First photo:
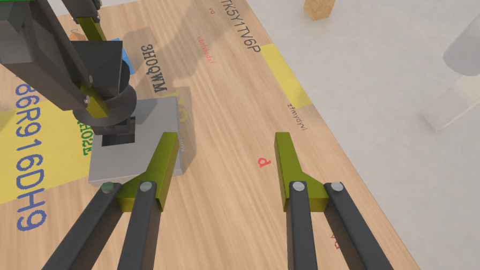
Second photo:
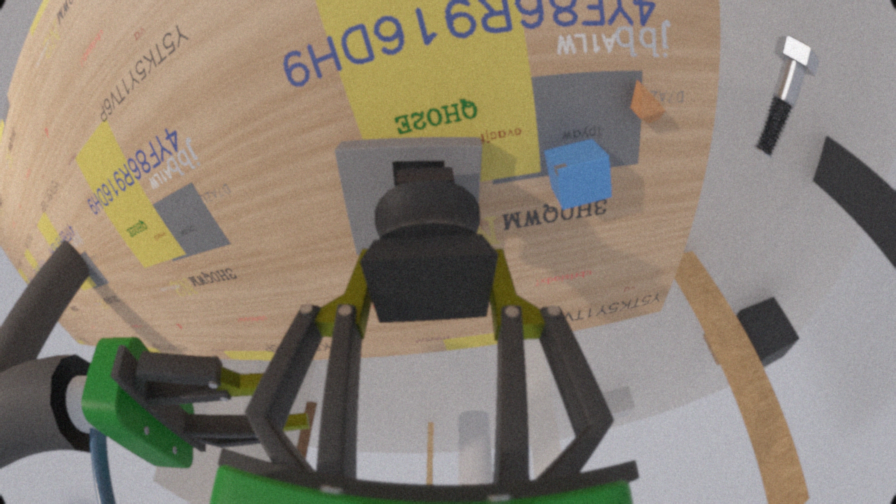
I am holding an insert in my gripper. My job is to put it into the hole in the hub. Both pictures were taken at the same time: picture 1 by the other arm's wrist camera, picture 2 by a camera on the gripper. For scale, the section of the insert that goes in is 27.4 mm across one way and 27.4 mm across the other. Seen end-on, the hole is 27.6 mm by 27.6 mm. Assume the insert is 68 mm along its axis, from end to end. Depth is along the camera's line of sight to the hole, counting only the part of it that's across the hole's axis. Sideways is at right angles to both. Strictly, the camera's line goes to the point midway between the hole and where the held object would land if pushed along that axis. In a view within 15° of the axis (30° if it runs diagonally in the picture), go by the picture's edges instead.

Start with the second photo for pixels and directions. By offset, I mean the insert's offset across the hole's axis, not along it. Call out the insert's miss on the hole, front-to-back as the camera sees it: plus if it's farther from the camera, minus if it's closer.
-2.2 mm

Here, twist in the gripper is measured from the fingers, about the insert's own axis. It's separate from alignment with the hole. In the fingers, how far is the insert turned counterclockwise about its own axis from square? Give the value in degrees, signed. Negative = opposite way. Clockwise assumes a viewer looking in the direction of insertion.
0

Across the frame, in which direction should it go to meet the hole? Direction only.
left

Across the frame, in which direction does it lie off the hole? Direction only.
right

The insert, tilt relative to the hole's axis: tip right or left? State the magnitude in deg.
left, 5°

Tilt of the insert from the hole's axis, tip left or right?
left

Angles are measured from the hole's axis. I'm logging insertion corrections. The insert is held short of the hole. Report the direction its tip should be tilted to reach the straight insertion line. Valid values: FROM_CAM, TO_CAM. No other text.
FROM_CAM
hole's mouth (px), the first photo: [119, 130]
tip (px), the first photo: [114, 122]
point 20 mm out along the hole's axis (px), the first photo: [110, 119]
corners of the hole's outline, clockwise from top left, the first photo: [104, 120], [134, 116], [134, 142], [102, 146]
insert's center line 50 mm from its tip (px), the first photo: [97, 81]
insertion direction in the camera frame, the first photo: [-0.05, 0.49, 0.87]
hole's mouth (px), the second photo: [419, 183]
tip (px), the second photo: [426, 188]
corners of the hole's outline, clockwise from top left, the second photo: [392, 162], [444, 161], [444, 204], [397, 204]
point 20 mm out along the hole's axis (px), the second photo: [416, 202]
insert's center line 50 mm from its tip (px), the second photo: [429, 258]
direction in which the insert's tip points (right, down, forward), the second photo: [-0.08, -0.72, 0.69]
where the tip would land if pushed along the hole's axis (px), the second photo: [427, 181]
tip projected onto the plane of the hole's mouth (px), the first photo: [117, 127]
